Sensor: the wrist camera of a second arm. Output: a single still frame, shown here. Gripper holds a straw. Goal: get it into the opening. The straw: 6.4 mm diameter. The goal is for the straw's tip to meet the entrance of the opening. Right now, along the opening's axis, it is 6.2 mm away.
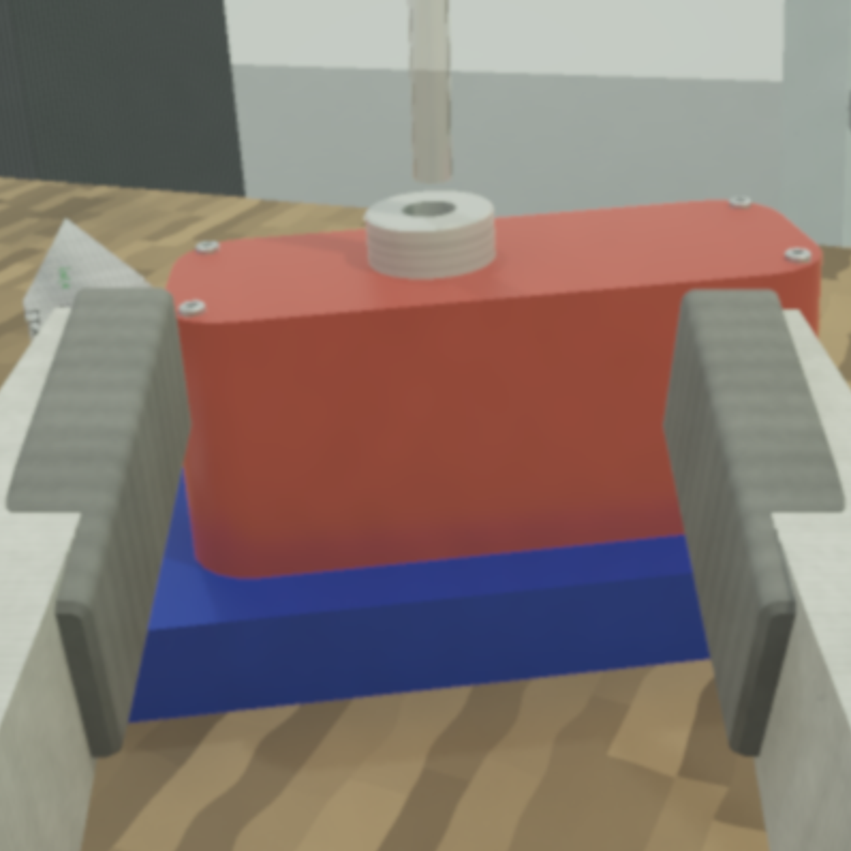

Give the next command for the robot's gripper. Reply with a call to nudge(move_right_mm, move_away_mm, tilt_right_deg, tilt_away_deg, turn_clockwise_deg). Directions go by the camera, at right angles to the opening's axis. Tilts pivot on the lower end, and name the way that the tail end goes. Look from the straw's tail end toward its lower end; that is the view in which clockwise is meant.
nudge(-0.9, 2.9, -2, 3, 0)
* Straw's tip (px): (432, 177)
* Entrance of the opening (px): (429, 208)
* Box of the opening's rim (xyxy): [401, 200, 456, 217]
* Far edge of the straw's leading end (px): (432, 171)
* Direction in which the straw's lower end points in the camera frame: [0.02, 0.94, 0.35]
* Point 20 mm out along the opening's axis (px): (421, 90)
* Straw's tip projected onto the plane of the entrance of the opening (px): (434, 213)
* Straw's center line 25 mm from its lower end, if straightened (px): (422, 23)
